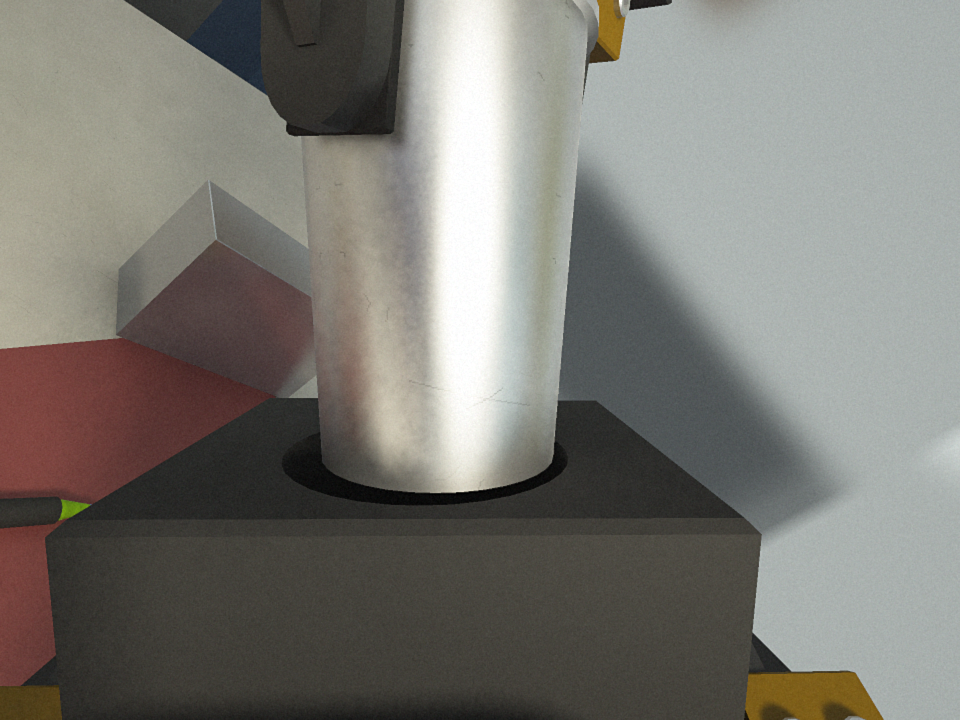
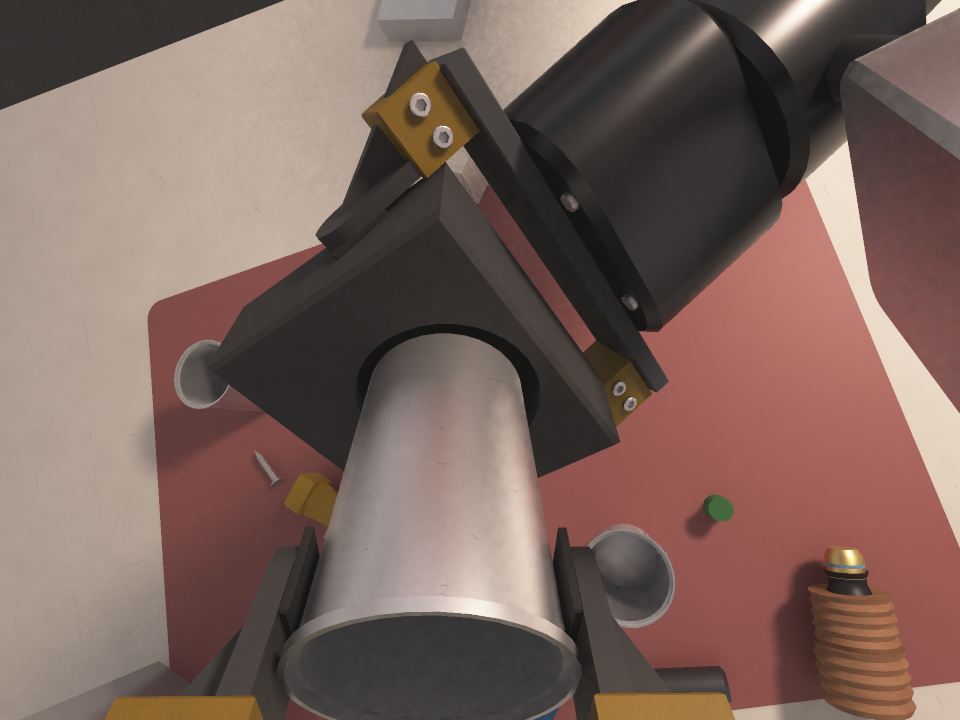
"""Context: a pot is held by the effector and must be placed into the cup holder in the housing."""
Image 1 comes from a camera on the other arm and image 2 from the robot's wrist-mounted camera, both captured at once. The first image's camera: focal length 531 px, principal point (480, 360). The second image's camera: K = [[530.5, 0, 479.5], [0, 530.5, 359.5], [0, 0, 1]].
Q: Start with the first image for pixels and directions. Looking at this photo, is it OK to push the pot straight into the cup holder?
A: Yes. It's lined up and straight, so guide it straight in.
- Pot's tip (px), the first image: (439, 449)
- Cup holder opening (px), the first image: (428, 449)
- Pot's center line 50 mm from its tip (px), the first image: (442, 130)
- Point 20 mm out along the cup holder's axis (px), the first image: (429, 328)
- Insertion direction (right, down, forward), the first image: [-0.02, 0.99, 0.13]
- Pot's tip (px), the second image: (445, 394)
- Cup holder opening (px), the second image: (448, 399)
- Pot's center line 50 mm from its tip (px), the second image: (436, 591)
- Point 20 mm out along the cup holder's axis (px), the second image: (445, 462)
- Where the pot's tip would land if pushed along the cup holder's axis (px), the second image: (445, 394)
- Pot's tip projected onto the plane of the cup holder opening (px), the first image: (439, 450)
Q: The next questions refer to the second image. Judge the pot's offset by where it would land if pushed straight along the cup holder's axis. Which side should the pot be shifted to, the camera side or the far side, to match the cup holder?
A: The far side, 2 mm.
